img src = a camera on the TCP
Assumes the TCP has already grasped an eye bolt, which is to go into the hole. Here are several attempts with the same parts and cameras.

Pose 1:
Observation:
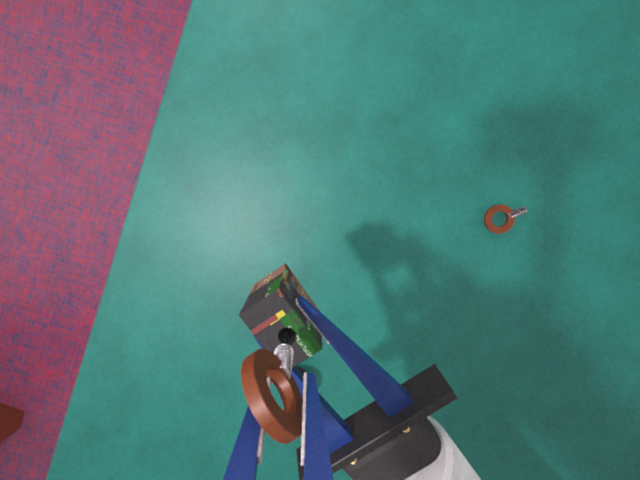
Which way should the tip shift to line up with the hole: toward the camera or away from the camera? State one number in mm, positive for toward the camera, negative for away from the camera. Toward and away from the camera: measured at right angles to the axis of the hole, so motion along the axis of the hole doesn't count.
-2.0
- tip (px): (284, 352)
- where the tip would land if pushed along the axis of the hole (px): (287, 332)

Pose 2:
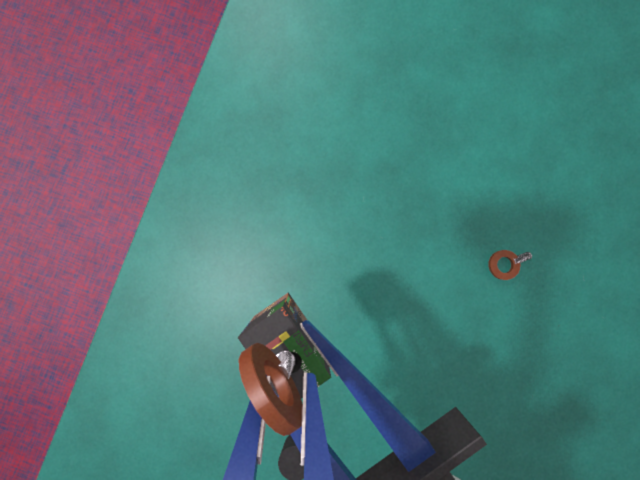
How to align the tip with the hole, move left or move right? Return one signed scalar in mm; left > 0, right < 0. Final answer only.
-2.5
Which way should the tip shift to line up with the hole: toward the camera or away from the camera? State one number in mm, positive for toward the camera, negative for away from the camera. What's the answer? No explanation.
-0.5
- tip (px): (285, 360)
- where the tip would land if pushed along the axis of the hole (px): (285, 360)

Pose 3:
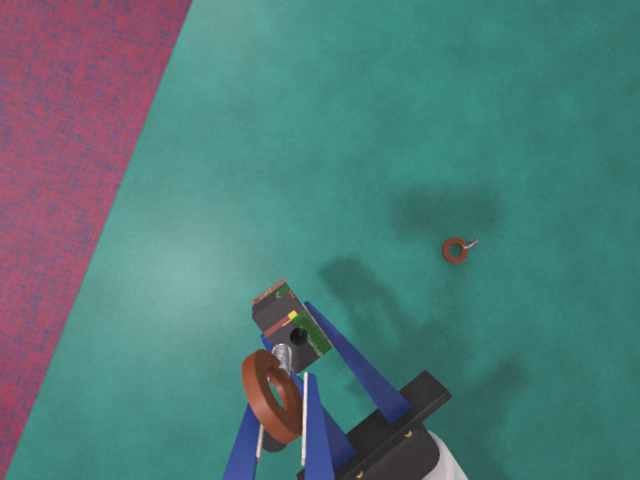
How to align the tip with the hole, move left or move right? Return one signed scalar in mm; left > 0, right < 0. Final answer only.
-8.9
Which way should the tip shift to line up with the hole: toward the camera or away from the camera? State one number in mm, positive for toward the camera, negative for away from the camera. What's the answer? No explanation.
-3.7
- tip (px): (282, 352)
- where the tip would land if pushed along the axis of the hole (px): (278, 336)

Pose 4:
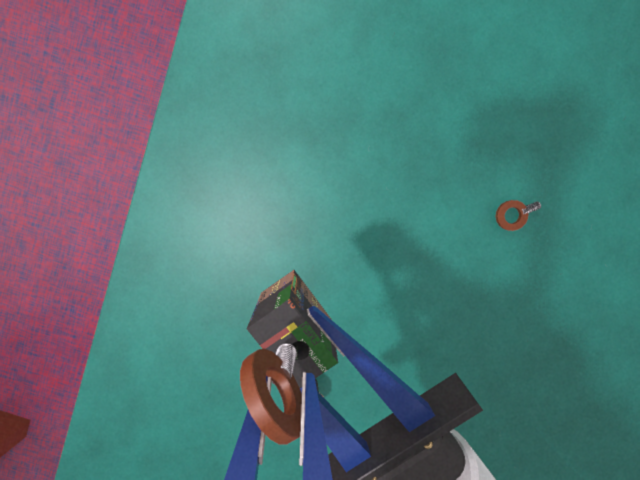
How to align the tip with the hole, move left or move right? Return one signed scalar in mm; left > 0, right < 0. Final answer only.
-5.1
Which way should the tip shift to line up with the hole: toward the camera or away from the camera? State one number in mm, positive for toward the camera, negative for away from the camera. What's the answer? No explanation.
-1.8
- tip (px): (286, 352)
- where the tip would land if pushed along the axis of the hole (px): (287, 345)

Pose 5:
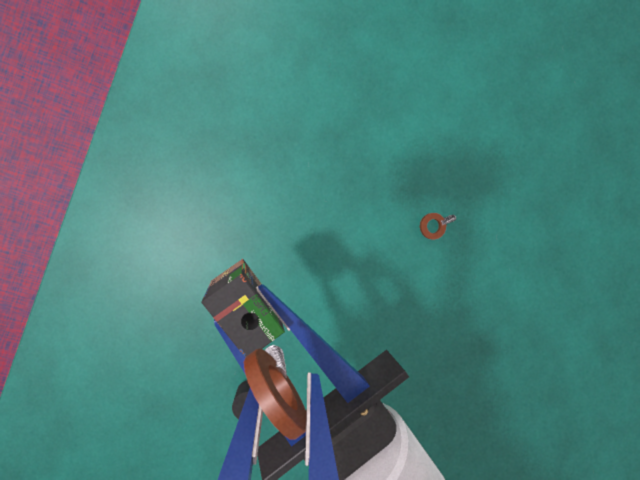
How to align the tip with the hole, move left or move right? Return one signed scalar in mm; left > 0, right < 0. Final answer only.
8.4
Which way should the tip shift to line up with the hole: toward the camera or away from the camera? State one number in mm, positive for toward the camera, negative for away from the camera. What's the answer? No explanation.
6.0
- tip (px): (273, 354)
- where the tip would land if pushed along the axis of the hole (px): (269, 331)

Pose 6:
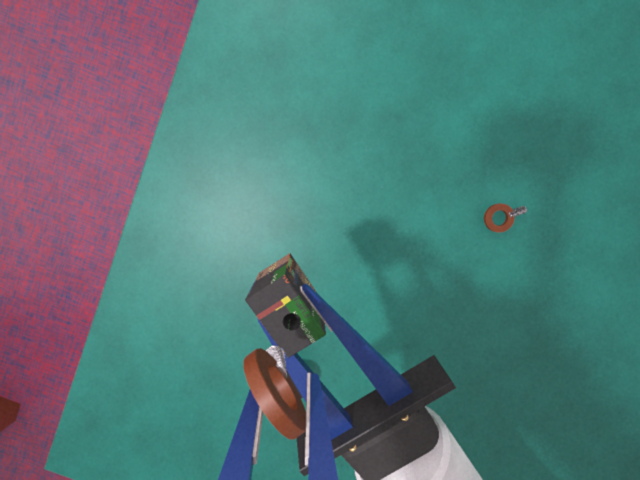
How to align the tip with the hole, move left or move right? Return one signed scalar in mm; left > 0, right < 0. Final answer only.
-5.1
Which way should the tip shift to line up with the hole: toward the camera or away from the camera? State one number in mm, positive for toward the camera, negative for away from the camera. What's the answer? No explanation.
4.5
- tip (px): (274, 354)
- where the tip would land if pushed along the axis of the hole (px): (279, 329)

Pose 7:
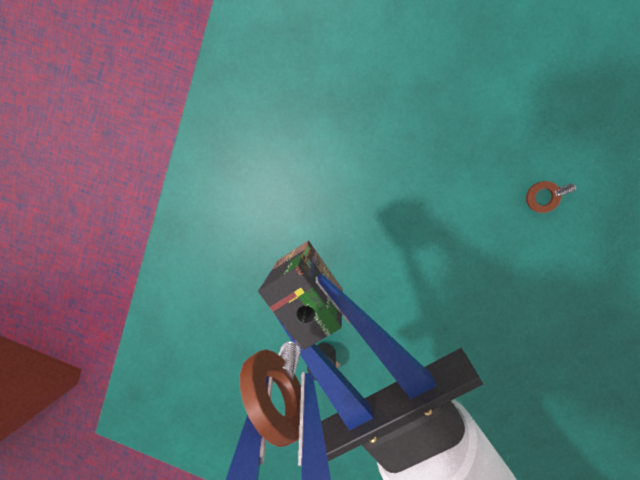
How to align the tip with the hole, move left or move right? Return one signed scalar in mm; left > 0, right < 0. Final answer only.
-2.2
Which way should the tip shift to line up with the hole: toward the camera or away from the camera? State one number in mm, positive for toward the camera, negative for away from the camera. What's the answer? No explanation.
6.8
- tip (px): (290, 350)
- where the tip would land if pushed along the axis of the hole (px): (297, 326)

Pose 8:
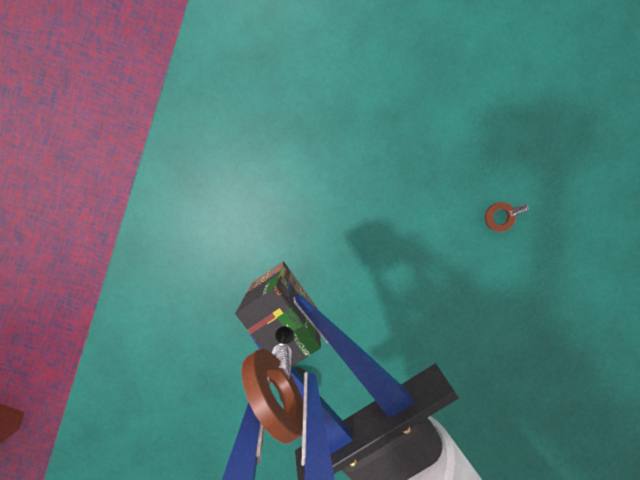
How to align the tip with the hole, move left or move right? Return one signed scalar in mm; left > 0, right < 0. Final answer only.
0.0
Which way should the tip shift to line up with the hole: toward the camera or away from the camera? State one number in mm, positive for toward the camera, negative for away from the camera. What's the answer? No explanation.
0.0
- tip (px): (282, 352)
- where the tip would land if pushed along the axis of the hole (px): (284, 335)
